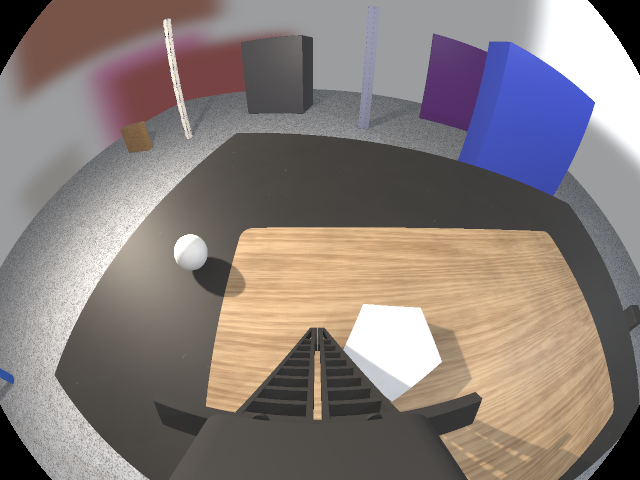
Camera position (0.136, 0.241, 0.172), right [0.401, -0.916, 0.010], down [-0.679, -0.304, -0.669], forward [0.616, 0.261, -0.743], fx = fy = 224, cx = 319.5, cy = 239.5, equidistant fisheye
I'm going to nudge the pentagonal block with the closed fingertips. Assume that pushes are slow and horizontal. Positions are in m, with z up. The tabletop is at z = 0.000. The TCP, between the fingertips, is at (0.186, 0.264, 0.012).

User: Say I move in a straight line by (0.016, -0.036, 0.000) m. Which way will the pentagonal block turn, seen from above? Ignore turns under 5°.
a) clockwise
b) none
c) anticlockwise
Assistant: a
